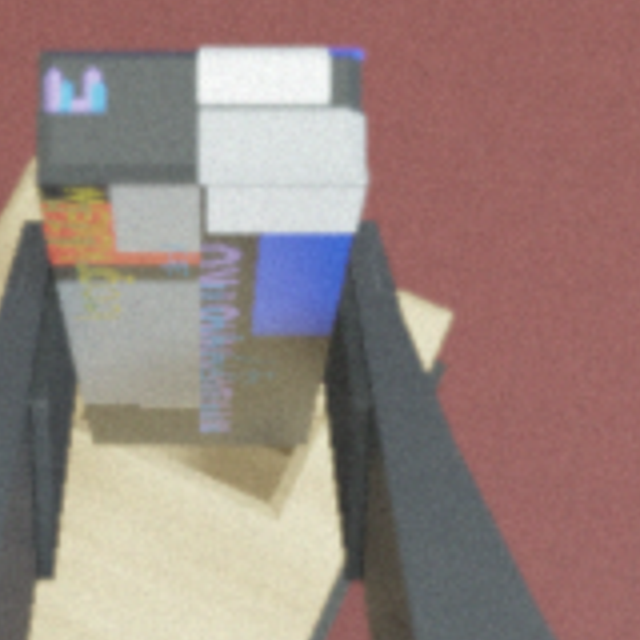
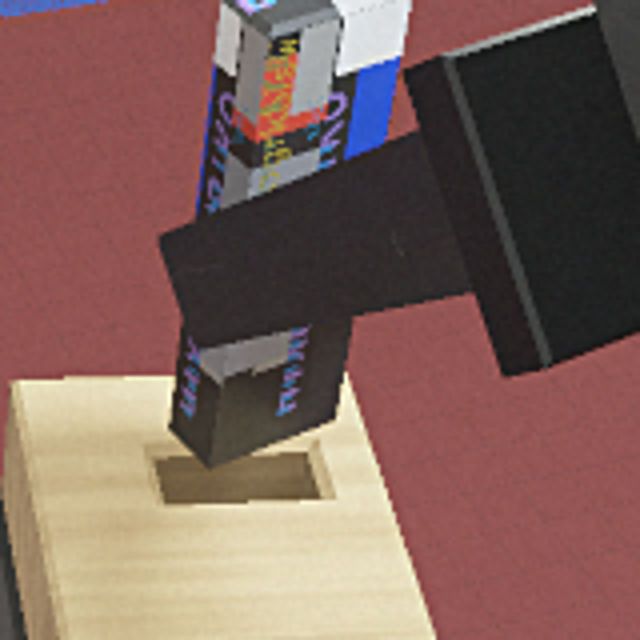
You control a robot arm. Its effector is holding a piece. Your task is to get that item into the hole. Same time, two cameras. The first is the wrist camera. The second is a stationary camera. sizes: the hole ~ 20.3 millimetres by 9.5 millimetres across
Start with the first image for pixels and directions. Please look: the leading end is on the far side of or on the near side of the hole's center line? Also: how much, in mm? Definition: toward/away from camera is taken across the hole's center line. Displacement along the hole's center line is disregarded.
Near side, 0.9 mm

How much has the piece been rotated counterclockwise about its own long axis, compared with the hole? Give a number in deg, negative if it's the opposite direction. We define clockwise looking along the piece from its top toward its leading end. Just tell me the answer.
+25.3
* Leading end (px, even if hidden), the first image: [200, 402]
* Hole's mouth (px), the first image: [195, 414]
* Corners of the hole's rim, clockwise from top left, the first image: [122, 329], [310, 414], [270, 502], [79, 413]
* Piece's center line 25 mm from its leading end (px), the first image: [200, 316]
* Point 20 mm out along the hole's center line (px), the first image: [194, 352]
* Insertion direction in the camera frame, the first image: [0.00, 0.34, 0.94]
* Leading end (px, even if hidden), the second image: [251, 430]
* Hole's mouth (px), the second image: [238, 470]
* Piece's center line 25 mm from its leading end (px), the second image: [275, 270]
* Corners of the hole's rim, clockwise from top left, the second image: [153, 448], [308, 443], [323, 492], [165, 498]
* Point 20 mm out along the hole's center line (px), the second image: [256, 347]
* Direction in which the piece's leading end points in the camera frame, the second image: [-0.04, 0.76, 0.65]
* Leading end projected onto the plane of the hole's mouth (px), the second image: [245, 473]
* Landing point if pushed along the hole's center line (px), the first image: [200, 423]

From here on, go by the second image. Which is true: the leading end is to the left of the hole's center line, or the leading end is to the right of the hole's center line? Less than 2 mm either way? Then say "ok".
ok

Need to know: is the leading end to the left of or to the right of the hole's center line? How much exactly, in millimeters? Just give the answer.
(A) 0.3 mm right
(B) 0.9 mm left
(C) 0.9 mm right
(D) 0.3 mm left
C
